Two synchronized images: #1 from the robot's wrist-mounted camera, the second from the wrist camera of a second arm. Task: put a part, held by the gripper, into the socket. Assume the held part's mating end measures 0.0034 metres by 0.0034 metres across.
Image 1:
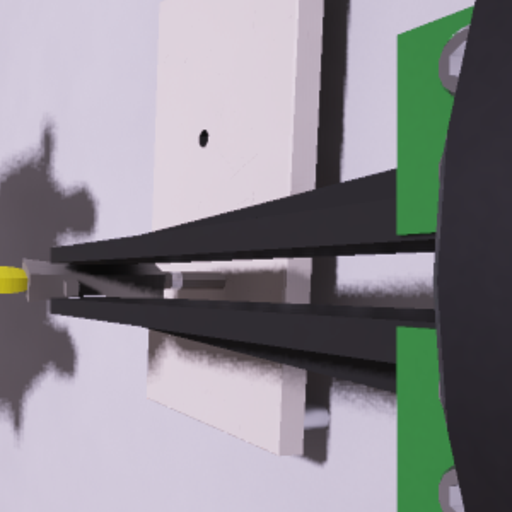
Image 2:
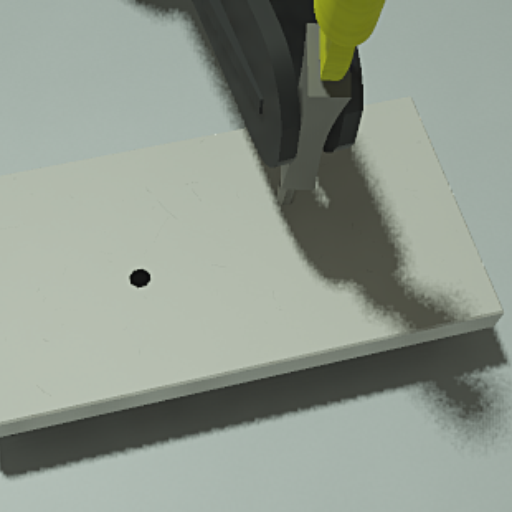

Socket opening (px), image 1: (203, 138)
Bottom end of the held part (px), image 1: (222, 280)
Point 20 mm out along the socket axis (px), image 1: (118, 133)
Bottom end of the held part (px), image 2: (285, 196)
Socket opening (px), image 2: (140, 278)
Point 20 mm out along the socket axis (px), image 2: (126, 211)
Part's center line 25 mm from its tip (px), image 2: (308, 123)
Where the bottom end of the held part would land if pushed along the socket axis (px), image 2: (285, 199)
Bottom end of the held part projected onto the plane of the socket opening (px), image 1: (226, 280)
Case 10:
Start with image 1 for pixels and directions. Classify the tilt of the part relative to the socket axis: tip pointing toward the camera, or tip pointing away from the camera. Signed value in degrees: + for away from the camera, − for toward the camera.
-11
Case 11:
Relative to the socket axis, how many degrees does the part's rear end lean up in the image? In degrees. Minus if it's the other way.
-1
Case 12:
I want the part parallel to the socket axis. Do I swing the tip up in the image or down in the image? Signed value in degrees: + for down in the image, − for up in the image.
1
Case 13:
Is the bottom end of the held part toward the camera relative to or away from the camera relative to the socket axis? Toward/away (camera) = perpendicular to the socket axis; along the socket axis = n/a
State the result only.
Toward
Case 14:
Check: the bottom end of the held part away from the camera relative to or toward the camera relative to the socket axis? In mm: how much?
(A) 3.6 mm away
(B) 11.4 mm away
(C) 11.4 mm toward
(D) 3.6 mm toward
C
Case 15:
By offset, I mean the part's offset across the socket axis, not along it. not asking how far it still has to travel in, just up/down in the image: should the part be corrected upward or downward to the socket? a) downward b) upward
b
